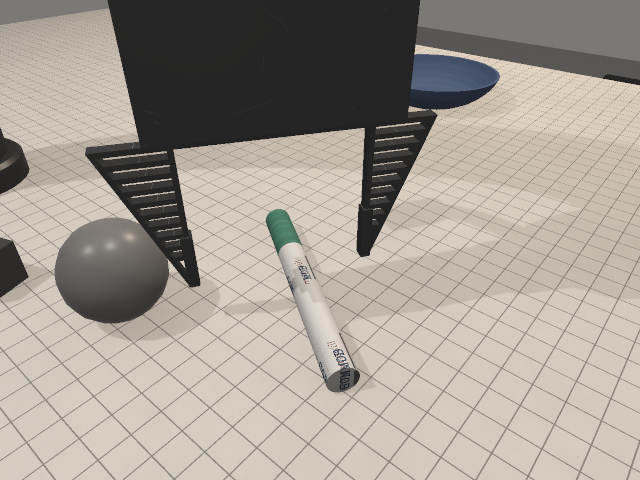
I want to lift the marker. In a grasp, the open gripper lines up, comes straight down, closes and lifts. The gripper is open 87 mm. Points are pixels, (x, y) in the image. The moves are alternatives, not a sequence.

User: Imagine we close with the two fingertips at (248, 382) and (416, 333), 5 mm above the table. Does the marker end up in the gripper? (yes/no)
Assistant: yes

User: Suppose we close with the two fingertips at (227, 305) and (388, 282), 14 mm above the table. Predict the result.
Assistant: It slips out of the fingers as they lift.

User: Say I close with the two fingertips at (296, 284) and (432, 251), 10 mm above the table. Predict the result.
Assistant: A finger hits the marker on the way in.

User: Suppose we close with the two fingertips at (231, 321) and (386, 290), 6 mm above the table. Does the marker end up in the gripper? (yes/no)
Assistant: yes

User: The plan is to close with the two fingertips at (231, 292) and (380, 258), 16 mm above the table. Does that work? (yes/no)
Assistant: no

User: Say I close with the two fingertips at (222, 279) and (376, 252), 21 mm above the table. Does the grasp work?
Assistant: No.

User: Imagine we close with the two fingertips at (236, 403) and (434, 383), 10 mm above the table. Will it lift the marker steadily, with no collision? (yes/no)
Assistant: no

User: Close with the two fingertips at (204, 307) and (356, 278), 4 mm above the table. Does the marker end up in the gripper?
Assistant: Yes

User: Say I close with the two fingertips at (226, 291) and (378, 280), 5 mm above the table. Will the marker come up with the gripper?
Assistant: Yes

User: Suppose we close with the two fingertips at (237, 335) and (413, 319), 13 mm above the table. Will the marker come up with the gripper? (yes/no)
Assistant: no
